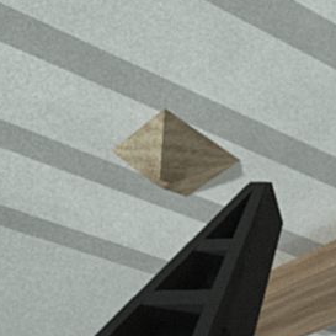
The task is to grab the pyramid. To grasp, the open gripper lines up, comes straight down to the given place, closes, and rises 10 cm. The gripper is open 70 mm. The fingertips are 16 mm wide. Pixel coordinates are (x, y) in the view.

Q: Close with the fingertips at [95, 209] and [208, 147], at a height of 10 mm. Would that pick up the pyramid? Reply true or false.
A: false
